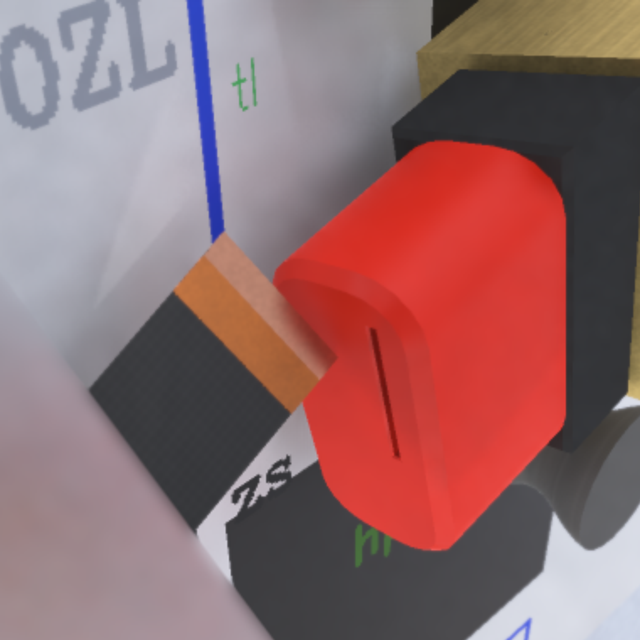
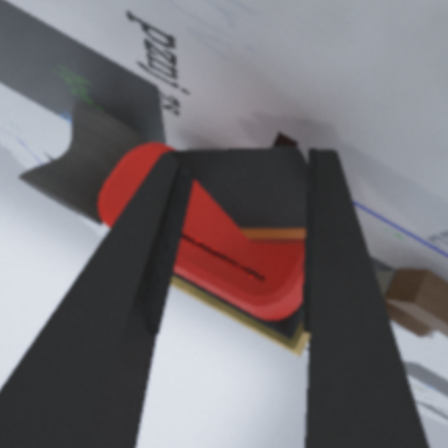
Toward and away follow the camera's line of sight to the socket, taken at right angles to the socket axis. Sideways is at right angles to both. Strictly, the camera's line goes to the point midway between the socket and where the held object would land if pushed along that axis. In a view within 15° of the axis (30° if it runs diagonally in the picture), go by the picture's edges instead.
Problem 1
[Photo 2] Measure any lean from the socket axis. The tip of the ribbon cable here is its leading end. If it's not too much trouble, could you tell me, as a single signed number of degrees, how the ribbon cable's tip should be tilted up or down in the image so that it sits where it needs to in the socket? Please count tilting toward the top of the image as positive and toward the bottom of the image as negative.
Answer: +6°

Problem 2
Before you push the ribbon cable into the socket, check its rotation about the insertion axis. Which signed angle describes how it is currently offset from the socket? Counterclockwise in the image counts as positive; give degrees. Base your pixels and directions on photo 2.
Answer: +23°

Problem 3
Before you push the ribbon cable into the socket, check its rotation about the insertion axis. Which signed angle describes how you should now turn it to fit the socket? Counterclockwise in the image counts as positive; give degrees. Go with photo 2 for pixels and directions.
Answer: -23°

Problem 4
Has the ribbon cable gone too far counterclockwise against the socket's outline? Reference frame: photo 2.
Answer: Yes

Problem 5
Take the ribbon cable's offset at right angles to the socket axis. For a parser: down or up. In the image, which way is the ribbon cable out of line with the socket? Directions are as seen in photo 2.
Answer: up

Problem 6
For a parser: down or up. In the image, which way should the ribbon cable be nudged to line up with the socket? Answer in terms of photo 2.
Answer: down

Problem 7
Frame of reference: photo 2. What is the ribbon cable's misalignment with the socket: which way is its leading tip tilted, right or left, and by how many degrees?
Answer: Right, 11 degrees

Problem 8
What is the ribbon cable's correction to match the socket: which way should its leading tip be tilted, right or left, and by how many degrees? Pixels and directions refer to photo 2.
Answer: Left, 11 degrees

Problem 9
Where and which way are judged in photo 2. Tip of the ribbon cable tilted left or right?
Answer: Right

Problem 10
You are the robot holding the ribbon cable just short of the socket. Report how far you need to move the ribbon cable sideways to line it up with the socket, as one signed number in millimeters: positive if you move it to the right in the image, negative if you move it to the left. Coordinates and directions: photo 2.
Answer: -19 mm

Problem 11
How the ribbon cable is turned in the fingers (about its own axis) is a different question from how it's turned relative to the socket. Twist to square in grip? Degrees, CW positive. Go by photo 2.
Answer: -4°

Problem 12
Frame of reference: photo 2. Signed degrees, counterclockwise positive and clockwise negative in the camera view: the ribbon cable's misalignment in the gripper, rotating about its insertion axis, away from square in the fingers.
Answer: -4°
